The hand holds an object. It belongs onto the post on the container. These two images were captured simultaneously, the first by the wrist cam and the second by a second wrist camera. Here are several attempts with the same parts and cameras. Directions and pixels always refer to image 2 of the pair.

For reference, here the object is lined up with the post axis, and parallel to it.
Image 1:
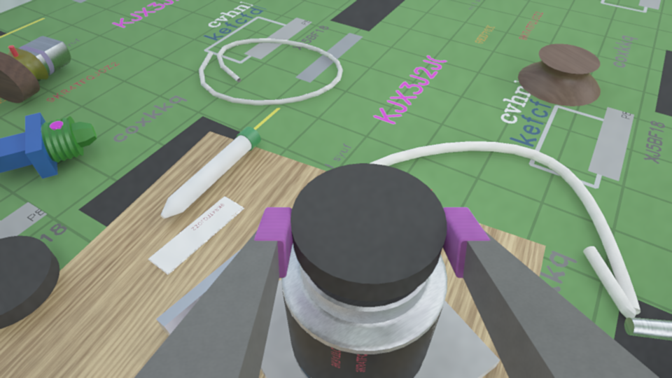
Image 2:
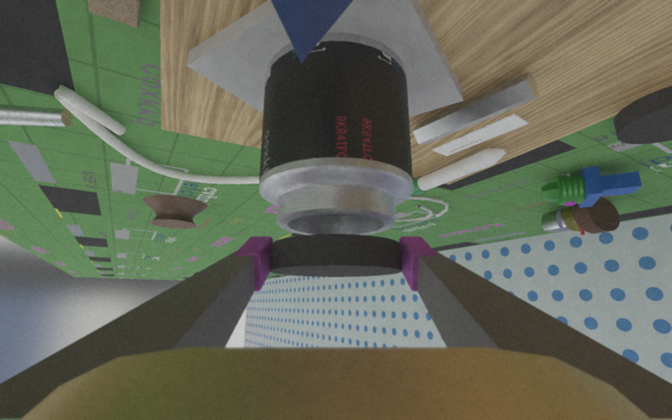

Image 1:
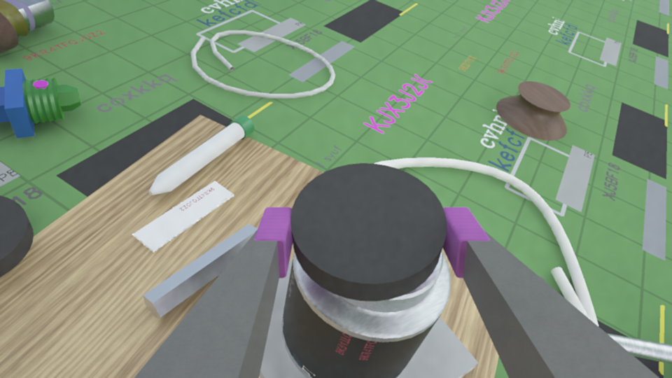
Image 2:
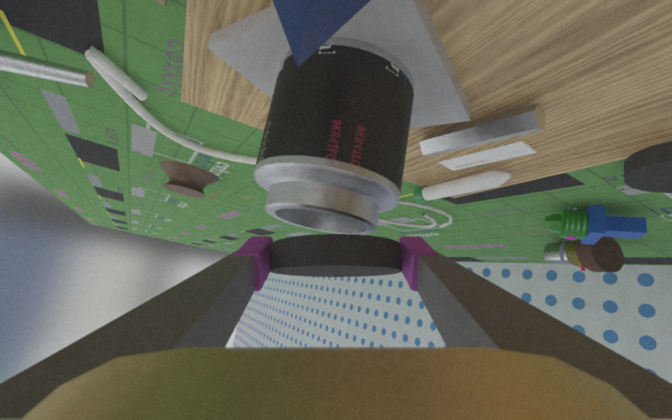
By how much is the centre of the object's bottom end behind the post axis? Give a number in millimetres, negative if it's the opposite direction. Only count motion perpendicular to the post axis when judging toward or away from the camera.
-6.9

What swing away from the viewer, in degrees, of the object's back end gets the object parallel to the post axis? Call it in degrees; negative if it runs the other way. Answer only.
2.1
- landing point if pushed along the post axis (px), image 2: (340, 222)

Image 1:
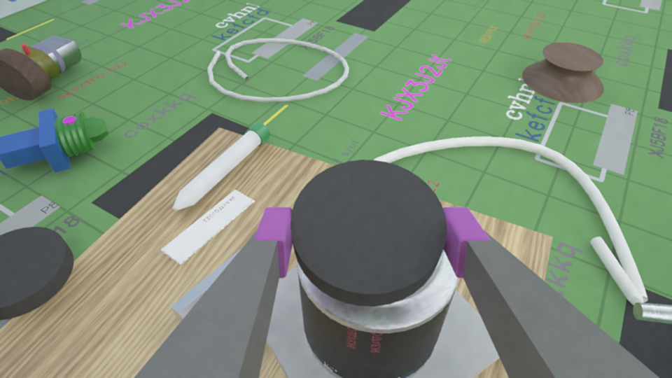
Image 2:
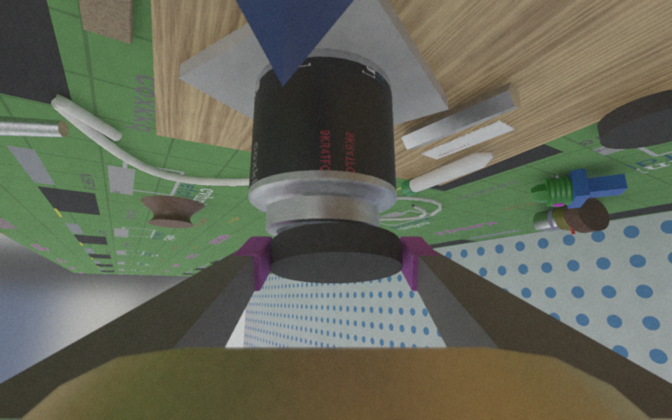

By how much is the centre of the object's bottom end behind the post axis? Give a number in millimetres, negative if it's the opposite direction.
-7.1

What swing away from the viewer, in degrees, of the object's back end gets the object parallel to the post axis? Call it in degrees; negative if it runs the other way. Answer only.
9.0
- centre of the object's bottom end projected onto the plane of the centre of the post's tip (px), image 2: (335, 230)

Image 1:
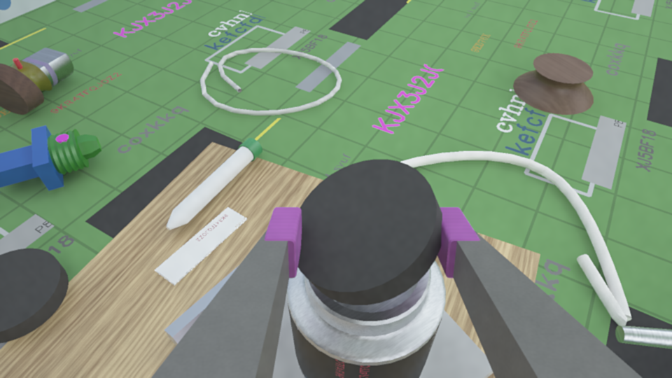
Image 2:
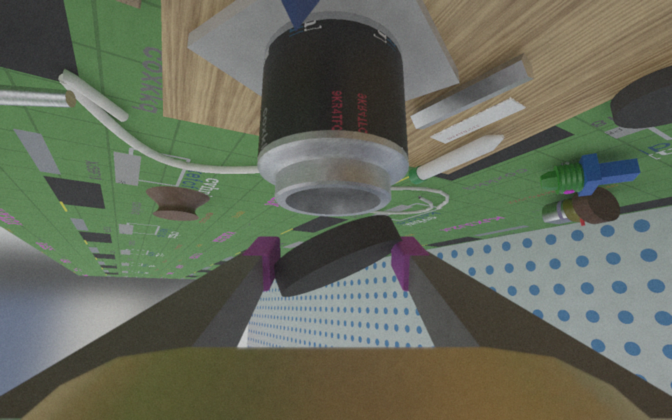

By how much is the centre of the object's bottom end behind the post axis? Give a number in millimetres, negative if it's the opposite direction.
0.0

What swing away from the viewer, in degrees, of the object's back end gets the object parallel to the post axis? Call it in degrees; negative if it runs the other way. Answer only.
4.4
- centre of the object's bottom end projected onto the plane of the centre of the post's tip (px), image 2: (333, 202)

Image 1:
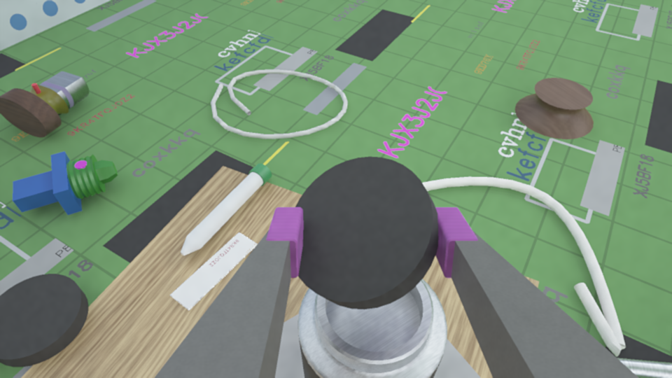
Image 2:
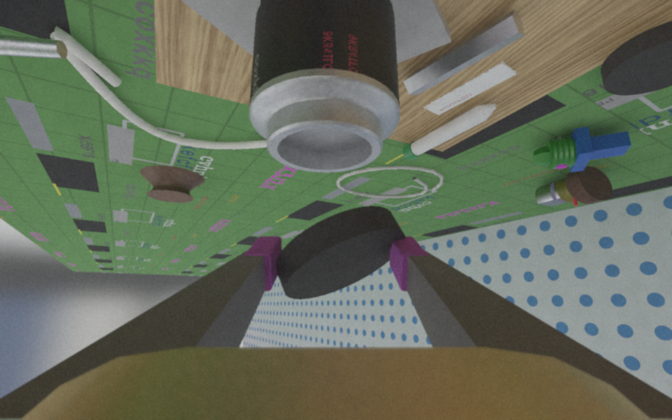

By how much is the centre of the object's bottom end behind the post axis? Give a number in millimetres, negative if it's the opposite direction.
5.8

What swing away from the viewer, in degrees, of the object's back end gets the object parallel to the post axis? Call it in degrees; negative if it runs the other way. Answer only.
15.2
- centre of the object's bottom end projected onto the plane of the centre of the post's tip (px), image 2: (335, 157)
